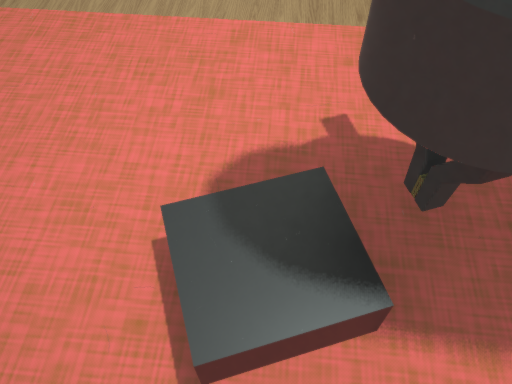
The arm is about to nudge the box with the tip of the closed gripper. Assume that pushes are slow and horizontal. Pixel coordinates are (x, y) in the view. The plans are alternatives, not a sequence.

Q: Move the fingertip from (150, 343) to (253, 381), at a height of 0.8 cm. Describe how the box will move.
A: It slides, and turns counterclockwise by about 30° (seen from above).

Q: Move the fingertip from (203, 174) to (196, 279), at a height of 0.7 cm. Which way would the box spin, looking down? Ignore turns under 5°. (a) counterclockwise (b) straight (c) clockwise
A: a

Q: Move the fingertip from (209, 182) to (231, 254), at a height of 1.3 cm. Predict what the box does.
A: It slides, and turns counterclockwise by about 15° (seen from above).
